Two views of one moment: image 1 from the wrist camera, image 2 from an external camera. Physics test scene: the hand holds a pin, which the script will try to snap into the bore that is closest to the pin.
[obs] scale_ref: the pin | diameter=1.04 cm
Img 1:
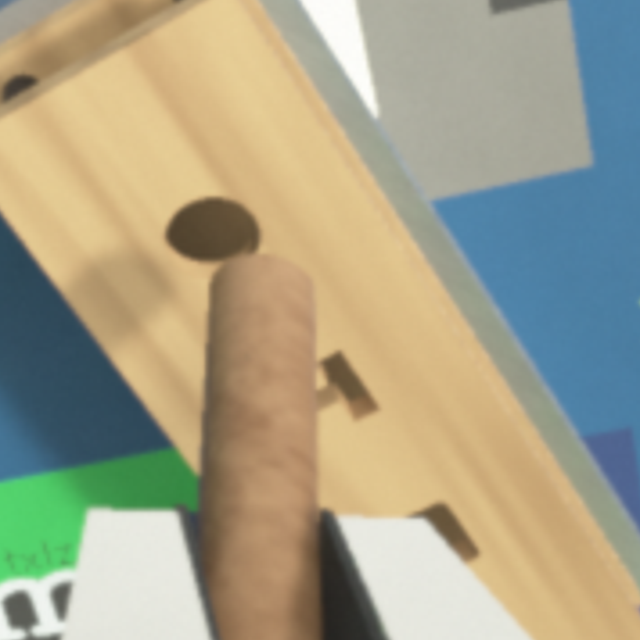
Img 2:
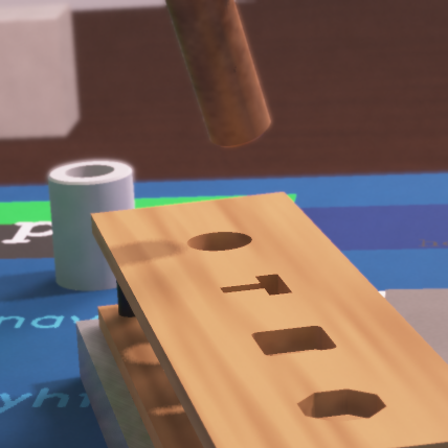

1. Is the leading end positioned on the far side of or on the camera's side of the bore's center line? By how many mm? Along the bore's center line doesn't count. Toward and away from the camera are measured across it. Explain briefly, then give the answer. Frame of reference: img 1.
Img 1: leading end at (261, 284), bore at (212, 238)
Img 2: leading end at (241, 133), bore at (219, 241)
Let g be the gap along the axis, d the offset away from img 1's camera, and s the offset to the right in img 1
s ≈ 3.9 mm
In img 1 it looks 5.3 mm out along the axis: 0.52 g + 0.85 d - 0.02 s = 5.3
In img 2 it looks 17.4 mm out along the axis: 0.96 g - 0.29 d - 0.04 s = 17.4
Solving: g = 17.0 mm, d = -4.1 mm
Answer: 4.1 mm to the camera's side
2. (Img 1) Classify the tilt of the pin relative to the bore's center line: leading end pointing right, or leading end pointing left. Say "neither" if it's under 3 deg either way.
right
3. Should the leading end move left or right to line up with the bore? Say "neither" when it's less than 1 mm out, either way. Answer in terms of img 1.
left
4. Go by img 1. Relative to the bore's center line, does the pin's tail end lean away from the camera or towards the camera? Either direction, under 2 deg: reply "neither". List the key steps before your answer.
If it were straight, the pin would be seen about 33° from end-on
It's seen about 48° from end-on
Its tail end leans 48 - 33 = 15° away from the camera, so its leading end points towards the camera
Answer: away
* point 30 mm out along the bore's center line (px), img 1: (249, 404)
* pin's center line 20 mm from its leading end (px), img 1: (258, 453)
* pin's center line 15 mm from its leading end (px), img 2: (215, 52)
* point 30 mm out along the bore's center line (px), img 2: (210, 62)
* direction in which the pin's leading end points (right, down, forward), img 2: [0.34, 0.80, 0.50]
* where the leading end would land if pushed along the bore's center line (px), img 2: (245, 233)
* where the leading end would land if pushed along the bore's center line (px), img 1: (239, 200)
